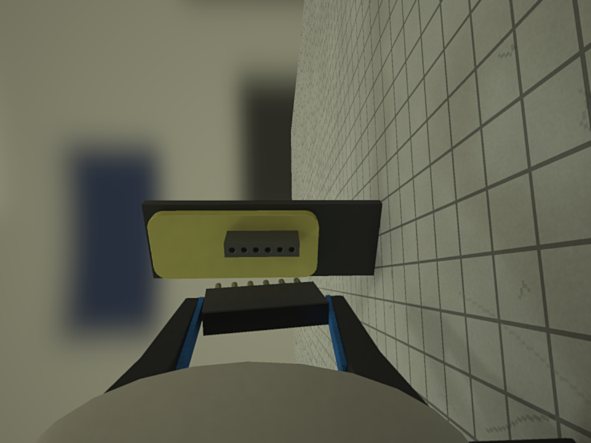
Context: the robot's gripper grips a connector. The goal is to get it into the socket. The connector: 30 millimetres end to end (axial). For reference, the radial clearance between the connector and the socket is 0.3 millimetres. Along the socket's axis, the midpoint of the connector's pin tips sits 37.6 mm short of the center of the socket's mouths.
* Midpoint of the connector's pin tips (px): [258, 283]
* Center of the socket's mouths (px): [262, 250]
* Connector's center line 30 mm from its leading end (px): [267, 318]
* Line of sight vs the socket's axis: 28.7°
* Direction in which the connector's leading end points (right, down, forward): [-0.18, -0.14, 0.98]
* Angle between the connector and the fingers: 15.9°
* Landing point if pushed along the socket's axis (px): [261, 232]
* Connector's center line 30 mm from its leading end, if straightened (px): [253, 349]

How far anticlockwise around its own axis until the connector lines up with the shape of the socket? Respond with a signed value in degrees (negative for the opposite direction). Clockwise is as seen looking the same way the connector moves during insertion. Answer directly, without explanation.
0.0

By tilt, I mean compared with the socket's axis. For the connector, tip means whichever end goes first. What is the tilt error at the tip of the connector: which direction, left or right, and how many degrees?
Left, 5.8°

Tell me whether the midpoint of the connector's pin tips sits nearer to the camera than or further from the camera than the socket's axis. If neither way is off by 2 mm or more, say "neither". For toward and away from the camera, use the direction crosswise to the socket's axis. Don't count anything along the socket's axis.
Nearer

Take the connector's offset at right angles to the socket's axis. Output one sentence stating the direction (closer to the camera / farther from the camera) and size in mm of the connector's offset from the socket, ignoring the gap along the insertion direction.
The connector is 8.4 mm closer to the camera.

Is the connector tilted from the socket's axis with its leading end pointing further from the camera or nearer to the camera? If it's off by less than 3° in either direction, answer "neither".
Further

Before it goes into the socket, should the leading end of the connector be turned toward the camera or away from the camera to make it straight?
toward

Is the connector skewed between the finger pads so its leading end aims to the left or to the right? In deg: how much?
Left, 7.1°
